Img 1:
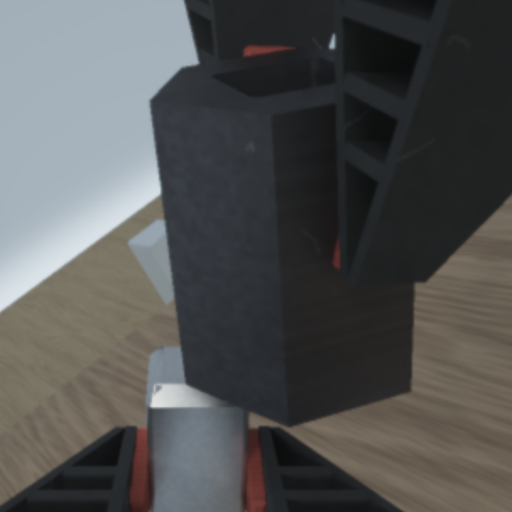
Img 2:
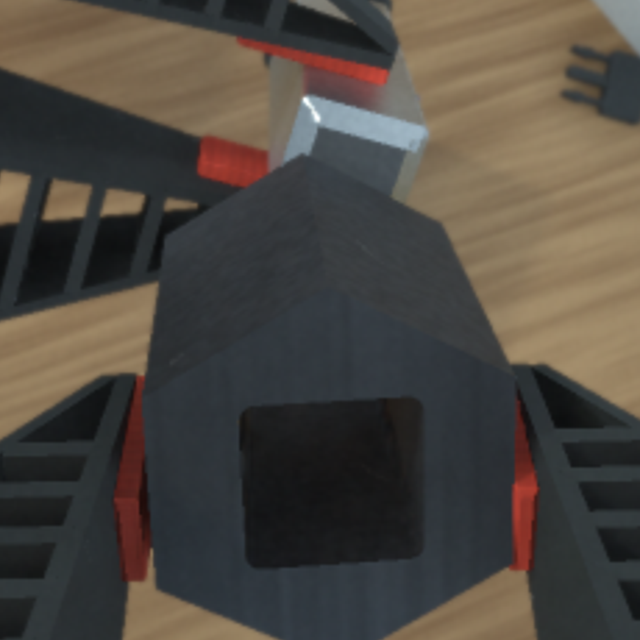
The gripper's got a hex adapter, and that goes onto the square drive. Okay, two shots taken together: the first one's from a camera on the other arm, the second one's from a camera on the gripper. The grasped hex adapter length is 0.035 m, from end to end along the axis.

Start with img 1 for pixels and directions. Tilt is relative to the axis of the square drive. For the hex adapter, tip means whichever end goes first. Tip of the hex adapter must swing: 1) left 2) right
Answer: 1

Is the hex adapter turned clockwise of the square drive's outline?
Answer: No.

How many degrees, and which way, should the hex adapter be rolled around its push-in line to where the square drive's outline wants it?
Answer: 18° clockwise.

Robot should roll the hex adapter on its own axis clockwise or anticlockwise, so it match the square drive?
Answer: clockwise

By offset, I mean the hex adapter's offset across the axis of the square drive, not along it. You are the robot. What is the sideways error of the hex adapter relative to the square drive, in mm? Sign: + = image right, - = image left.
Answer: +12.9 mm

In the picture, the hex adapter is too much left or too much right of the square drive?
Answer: Too much right

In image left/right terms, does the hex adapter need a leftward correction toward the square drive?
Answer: Yes
